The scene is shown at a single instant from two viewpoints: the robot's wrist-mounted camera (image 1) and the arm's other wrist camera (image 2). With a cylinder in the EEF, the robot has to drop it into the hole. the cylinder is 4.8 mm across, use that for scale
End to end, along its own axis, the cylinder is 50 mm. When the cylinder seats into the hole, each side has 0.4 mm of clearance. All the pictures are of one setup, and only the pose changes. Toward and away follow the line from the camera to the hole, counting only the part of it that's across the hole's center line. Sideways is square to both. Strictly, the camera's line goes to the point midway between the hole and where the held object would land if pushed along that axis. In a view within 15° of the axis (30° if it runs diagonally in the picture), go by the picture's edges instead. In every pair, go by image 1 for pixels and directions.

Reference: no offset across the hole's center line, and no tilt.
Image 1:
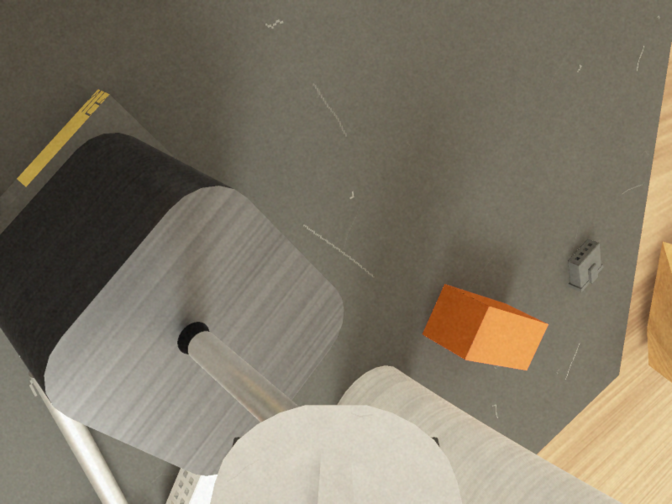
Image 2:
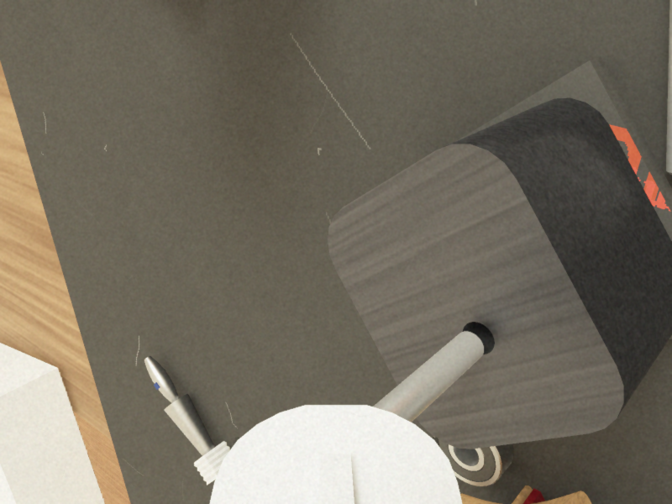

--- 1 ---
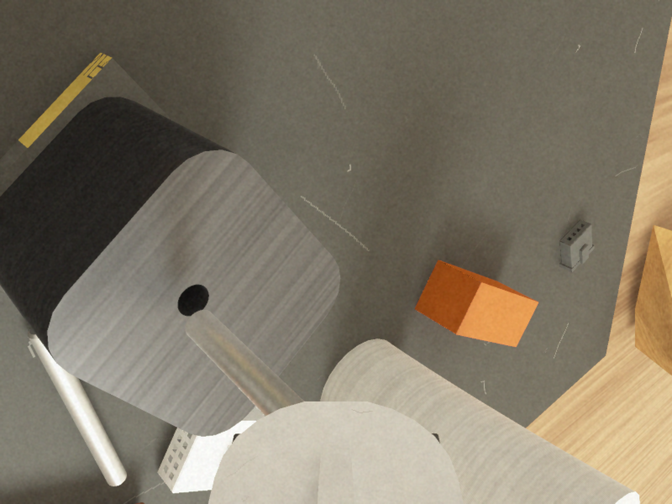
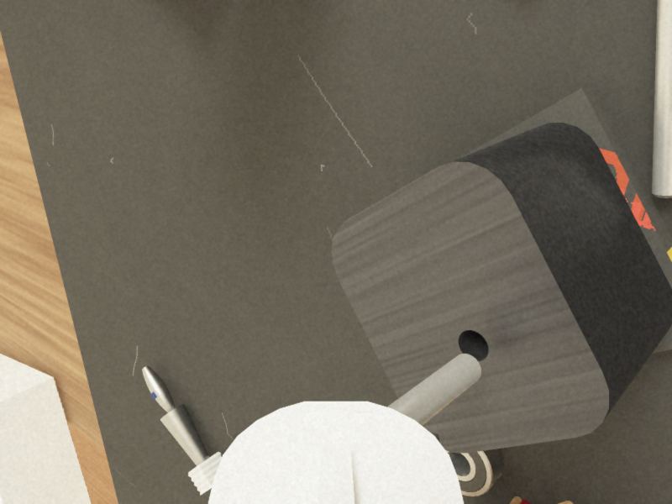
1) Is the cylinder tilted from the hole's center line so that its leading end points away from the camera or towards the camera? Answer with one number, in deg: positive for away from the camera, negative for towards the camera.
-3.0
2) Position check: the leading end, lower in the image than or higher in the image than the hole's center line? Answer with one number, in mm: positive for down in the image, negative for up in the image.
2.0
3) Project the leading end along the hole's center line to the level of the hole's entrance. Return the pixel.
(179, 305)
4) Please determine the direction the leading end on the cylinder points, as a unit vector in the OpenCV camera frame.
[-0.64, -0.43, 0.63]
